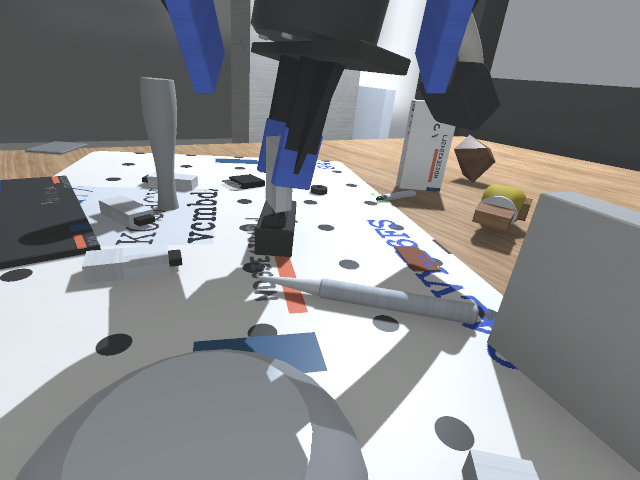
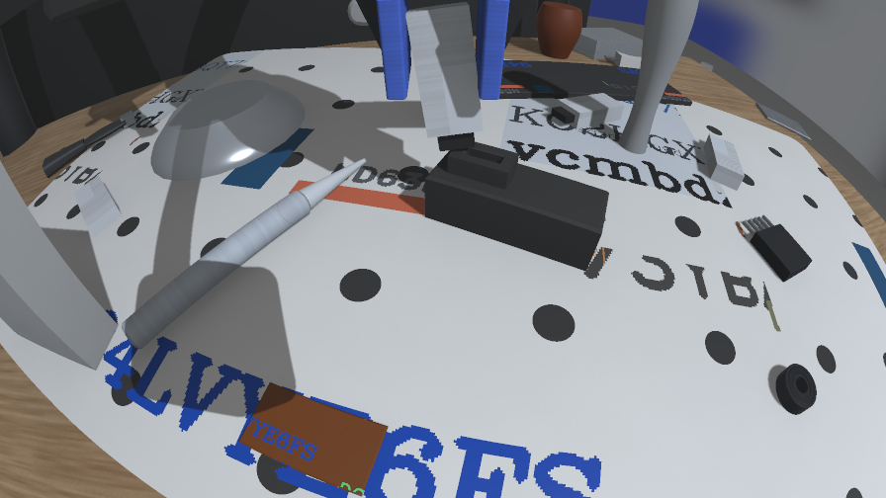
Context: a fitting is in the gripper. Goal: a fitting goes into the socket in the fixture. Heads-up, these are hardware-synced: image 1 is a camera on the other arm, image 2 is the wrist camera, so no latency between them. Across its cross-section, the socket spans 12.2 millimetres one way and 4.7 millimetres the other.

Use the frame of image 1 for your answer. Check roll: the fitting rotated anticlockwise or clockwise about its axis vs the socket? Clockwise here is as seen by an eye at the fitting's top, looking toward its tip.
Anticlockwise
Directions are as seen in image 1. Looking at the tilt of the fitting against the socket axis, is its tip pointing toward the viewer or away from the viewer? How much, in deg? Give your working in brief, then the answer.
If it were straight, the fitting would be seen about 69° from end-on
It's seen about 59° from end-on
Its top leans 69 - 59 = 10° toward the viewer, so its tip points away from the viewer
So: Away, 10 deg
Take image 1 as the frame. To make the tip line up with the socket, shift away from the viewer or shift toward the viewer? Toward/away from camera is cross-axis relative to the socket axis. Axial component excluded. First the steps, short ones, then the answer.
Image 1: tip at (277, 214), socket at (276, 210)
Image 2: tip at (457, 146), socket at (484, 154)
Let g be the gap along the axis, d the offset away from image 1's camera, and s the offset to the right in image 1
s ≈ 0.8 mm
In image 1 it looks -2.0 mm out along the axis: 0.94 g + 0.35 d = -2.0
In image 2 it looks -9.1 mm across the axis (right is positive): 0.97 d - 0.22 s = -9.1
Solving: g = 1.3 mm, d = -9.2 mm
So: Away
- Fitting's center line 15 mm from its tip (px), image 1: (278, 192)
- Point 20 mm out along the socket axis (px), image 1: (278, 180)
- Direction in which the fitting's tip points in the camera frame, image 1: [-0.09, 0.82, 0.57]
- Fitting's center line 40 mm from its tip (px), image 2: (440, 27)
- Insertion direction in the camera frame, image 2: [-0.02, 0.69, 0.72]
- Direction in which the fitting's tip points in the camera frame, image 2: [0.14, 0.74, 0.66]
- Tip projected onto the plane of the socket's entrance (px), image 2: (457, 149)
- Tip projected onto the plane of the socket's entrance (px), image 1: (277, 215)
